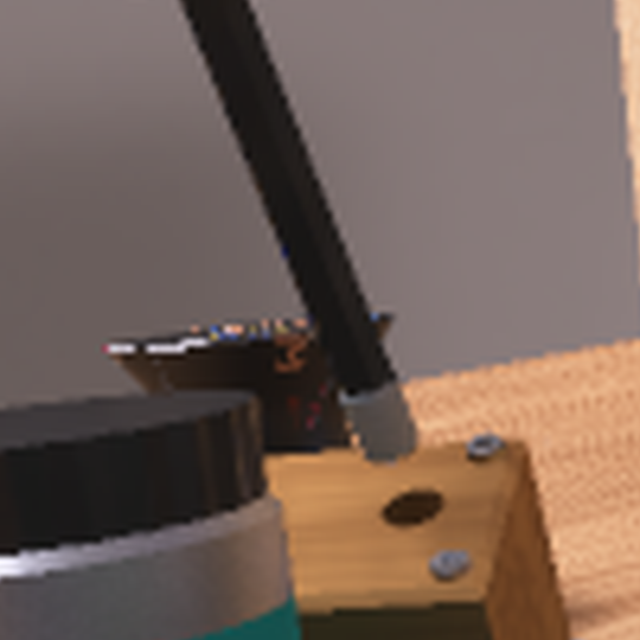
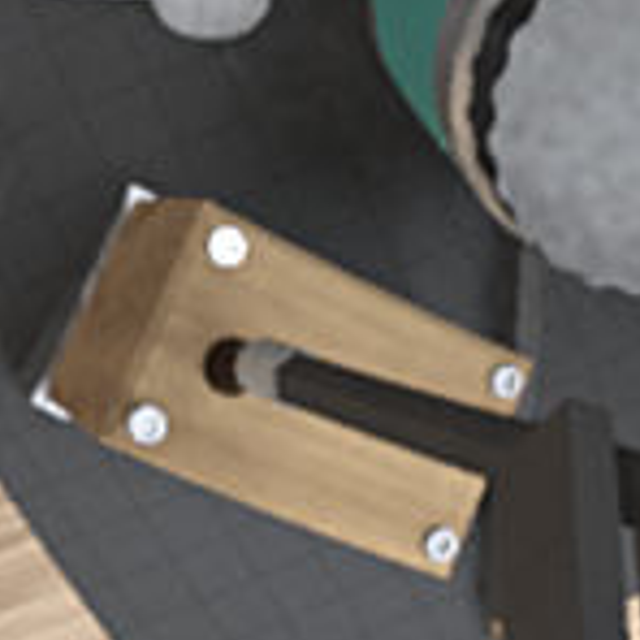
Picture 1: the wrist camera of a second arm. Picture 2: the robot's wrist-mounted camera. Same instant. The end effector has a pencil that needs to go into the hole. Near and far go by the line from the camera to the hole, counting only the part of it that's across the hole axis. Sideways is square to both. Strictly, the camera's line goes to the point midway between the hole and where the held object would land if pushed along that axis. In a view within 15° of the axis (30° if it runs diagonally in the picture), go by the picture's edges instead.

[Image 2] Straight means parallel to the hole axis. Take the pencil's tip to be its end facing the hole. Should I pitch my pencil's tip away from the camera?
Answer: Yes.

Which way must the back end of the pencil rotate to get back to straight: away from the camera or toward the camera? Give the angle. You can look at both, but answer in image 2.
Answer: Toward the camera, 6°

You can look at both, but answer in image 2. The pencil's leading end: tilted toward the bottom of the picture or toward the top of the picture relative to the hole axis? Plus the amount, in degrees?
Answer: Up, 1°
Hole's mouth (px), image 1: (412, 508)
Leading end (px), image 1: (393, 450)
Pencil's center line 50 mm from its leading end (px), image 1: (278, 161)
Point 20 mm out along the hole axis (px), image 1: (383, 400)
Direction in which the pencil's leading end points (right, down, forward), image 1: [0.28, 0.80, 0.53]
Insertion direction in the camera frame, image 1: [0.18, 0.81, 0.56]
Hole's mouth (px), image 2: (231, 366)
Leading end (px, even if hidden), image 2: (261, 366)
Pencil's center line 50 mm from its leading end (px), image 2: (440, 429)
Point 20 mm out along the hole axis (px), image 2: (275, 382)
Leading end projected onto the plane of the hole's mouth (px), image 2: (235, 357)
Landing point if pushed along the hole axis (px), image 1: (410, 514)

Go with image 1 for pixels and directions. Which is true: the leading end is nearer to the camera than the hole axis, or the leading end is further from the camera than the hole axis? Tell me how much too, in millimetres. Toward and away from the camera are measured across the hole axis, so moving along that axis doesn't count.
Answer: Nearer, 2 mm

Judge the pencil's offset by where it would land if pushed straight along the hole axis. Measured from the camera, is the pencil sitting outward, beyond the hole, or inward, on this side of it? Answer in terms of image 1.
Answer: Inward

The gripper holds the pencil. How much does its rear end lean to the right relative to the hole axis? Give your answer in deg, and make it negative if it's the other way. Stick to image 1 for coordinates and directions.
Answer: -6

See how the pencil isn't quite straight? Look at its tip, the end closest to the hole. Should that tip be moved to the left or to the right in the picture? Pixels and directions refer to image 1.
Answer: Left
